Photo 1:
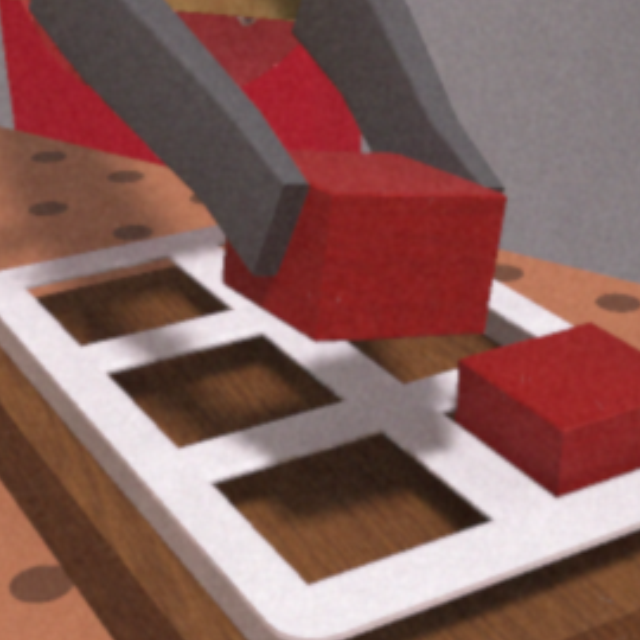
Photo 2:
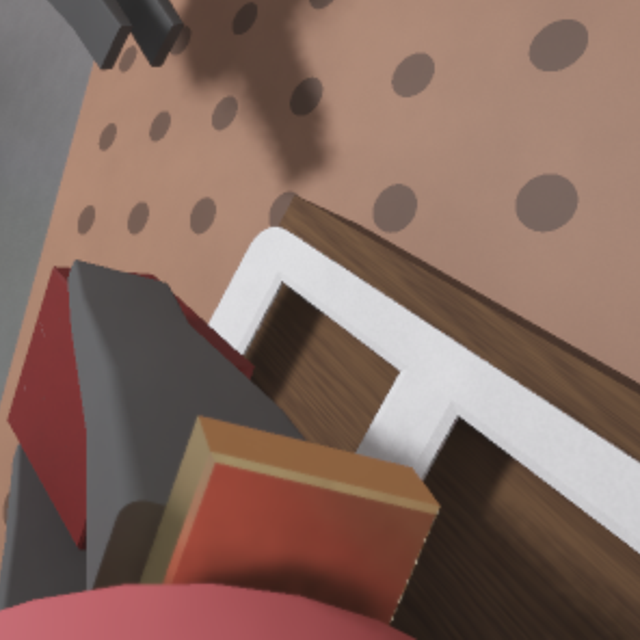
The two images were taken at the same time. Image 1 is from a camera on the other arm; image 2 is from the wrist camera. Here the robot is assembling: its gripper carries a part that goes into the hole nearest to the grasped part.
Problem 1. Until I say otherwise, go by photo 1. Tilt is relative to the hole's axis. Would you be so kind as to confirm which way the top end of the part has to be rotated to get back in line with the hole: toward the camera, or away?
Toward
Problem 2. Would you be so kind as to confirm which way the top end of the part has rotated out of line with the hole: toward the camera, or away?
Away
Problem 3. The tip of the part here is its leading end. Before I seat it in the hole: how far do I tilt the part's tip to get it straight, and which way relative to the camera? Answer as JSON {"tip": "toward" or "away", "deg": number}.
{"tip": "away", "deg": 9}
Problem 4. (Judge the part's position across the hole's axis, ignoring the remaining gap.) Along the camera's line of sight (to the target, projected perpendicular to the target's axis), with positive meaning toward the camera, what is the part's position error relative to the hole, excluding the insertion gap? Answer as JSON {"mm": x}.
{"mm": -7.9}
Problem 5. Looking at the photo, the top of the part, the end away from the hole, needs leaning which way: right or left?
left
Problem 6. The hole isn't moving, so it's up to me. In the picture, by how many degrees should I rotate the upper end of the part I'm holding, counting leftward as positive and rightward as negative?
7°
